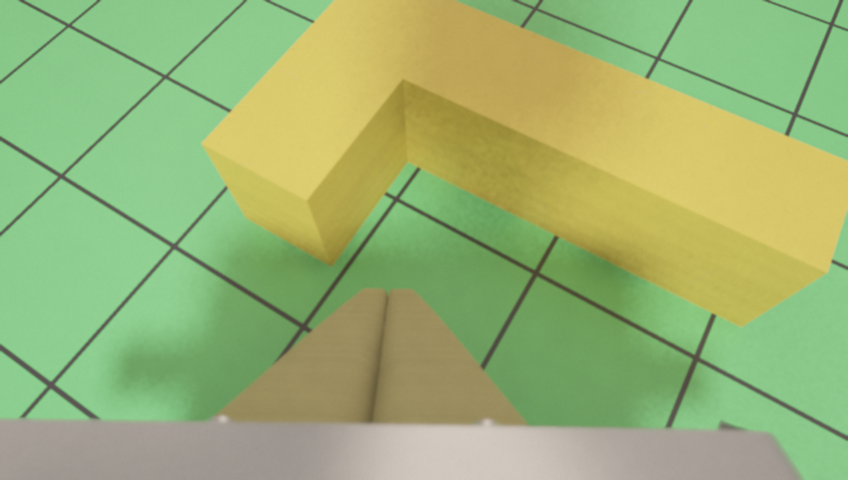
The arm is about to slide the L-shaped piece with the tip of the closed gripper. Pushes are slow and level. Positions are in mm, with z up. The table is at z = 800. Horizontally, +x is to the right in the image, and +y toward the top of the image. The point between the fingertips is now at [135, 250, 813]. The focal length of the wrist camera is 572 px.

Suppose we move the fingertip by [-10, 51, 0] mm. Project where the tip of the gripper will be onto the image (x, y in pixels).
[356, 136]

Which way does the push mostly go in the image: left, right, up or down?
up

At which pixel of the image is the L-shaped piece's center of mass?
[495, 143]

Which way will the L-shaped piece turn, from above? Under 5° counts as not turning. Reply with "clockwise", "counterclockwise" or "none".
clockwise
